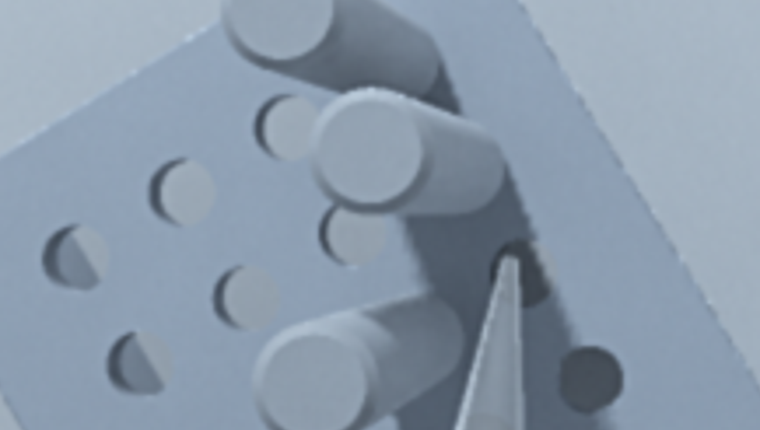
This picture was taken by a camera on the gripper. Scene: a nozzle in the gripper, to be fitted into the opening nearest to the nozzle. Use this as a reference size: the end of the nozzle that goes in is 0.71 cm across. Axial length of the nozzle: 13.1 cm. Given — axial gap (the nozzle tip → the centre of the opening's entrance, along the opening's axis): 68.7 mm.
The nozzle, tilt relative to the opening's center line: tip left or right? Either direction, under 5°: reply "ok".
ok
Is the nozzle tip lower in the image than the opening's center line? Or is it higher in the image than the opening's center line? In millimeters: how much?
Higher, 2.4 mm
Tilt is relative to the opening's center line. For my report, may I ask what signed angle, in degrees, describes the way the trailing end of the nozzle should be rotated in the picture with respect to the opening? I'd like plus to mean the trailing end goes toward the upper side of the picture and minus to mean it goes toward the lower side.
+20°
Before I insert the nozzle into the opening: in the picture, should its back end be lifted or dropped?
Lifted
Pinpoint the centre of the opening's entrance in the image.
[523, 273]
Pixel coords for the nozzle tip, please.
[510, 264]
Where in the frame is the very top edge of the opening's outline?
[524, 239]
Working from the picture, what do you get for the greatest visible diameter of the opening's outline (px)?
68 px
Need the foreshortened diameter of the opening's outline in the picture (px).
67 px
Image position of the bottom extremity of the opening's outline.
[523, 307]
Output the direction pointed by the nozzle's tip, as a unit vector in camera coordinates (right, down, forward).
[0.00, -0.29, 0.96]
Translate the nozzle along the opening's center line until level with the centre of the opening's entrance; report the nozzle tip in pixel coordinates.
[555, 251]
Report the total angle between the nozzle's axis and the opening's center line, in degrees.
21°
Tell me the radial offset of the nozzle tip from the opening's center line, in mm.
4.2 mm
